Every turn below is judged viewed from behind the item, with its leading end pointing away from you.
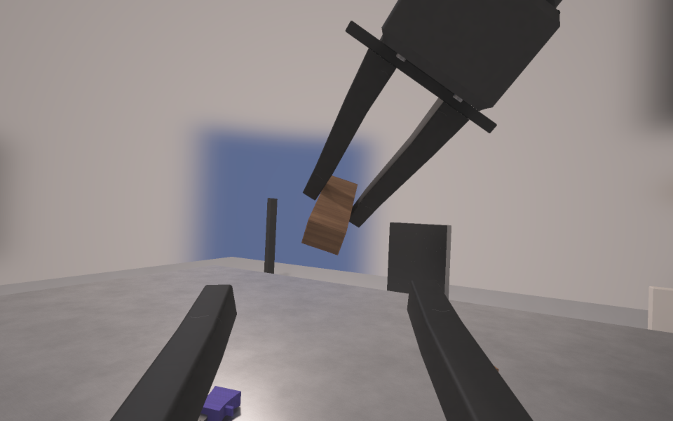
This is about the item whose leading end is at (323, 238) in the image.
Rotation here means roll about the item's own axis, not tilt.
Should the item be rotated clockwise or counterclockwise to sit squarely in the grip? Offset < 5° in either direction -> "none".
counterclockwise

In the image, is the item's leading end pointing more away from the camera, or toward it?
toward
